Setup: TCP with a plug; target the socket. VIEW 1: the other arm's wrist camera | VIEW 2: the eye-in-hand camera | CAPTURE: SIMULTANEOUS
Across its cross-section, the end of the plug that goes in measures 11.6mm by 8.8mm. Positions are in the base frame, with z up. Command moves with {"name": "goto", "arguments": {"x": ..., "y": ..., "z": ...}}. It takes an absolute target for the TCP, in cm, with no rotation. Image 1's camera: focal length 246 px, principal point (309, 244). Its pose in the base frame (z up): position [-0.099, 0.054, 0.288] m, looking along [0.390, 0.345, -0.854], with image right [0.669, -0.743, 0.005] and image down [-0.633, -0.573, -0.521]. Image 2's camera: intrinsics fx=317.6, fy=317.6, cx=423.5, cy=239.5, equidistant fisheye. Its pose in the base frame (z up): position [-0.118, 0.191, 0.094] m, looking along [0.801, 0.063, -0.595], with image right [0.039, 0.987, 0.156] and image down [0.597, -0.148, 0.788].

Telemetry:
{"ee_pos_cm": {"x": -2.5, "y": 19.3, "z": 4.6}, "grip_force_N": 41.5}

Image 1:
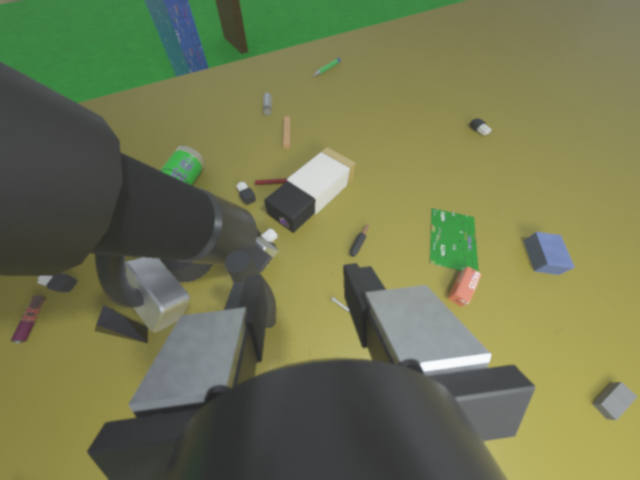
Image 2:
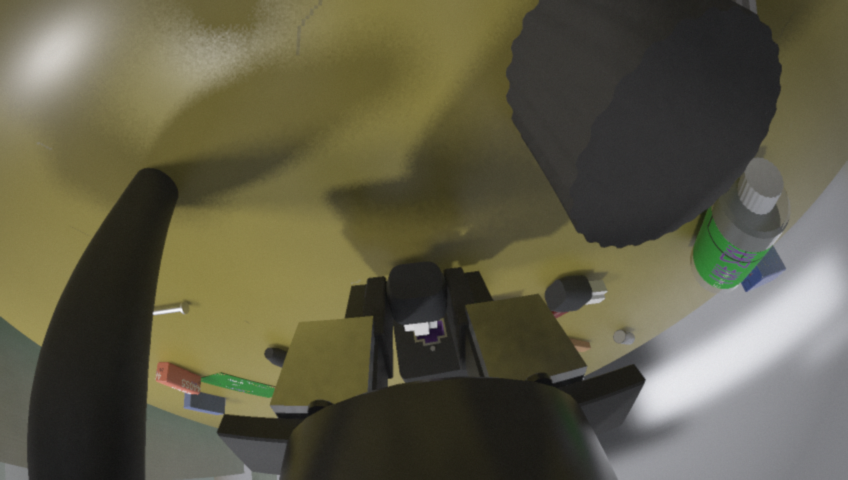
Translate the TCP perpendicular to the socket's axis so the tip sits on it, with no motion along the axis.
{"name": "goto", "arguments": {"x": -2.5, "y": 19.6, "z": 4.3}}
